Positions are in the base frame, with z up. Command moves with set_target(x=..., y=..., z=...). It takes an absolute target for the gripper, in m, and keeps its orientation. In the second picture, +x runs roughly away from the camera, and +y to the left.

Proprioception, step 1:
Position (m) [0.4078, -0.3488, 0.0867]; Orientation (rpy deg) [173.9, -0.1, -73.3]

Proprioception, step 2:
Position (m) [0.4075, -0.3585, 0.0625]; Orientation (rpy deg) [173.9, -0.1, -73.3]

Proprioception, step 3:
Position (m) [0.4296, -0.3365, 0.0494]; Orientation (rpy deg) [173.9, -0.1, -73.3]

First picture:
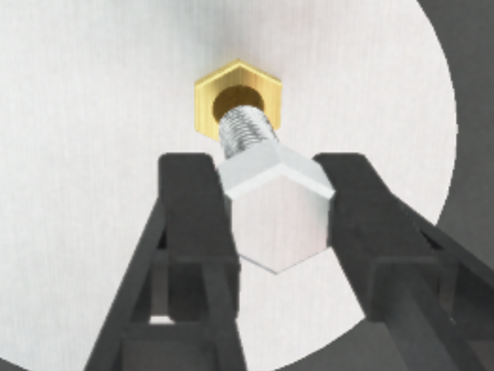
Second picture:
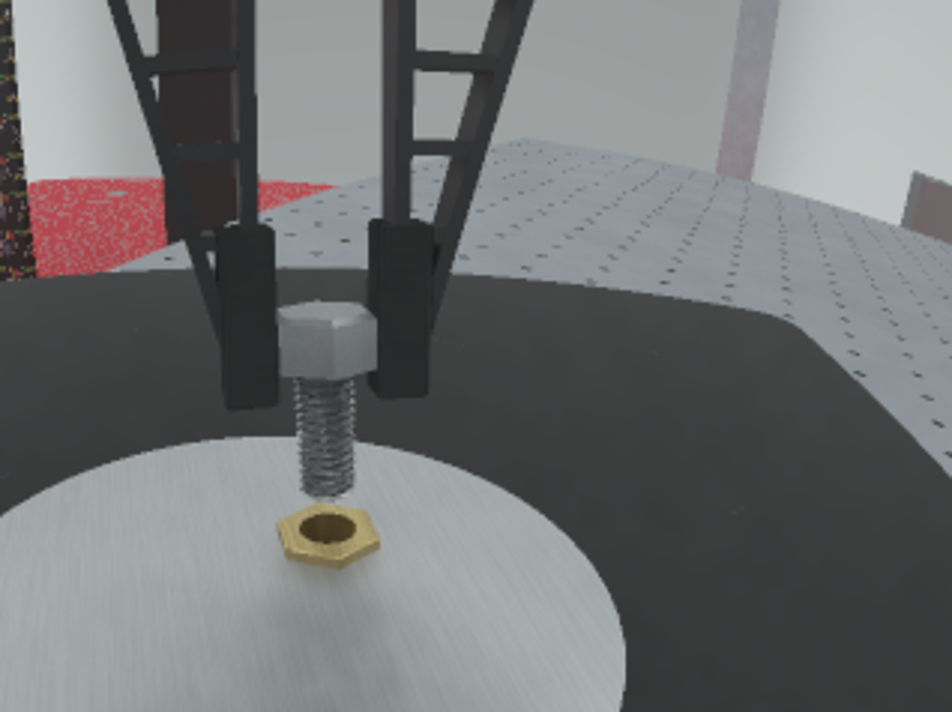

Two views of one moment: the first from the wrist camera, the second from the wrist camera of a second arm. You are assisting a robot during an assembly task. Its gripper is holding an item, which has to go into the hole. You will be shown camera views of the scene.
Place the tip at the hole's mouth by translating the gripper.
set_target(x=0.4297, y=-0.3367, z=0.0415)
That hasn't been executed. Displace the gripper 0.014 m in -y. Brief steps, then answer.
Now at [0.4296, -0.3365, 0.0494]
Move by [0.0000, -0.0140, 0.0000]
x: 0.4296 + 0.0000 = 0.4296
y: -0.3365 - 0.0140 = -0.3505
z: 0.0494 + 0.0000 = 0.0494
Answer: set_target(x=0.4296, y=-0.3505, z=0.0494)
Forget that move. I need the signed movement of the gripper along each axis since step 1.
[0.0218, 0.0123, -0.0373]
